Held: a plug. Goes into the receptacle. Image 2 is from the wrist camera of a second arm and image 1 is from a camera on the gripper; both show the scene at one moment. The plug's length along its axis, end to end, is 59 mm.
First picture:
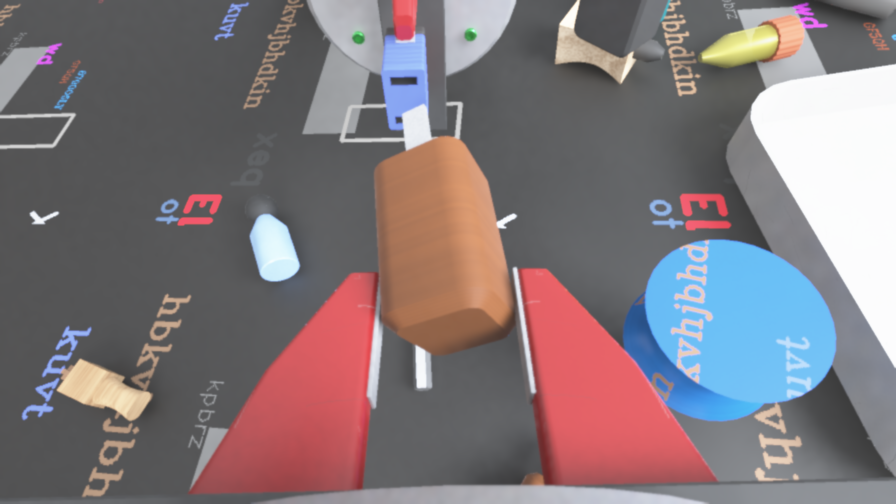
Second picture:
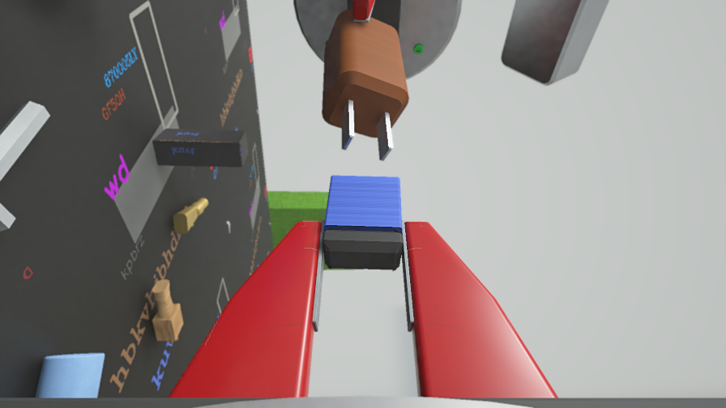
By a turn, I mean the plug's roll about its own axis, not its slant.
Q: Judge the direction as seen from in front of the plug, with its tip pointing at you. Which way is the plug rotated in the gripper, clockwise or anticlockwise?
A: clockwise
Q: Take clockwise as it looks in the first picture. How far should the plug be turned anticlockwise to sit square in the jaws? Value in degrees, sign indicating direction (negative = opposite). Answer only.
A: -24
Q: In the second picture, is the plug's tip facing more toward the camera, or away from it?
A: toward
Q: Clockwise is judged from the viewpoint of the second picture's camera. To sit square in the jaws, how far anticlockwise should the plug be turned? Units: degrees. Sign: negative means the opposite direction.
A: 24
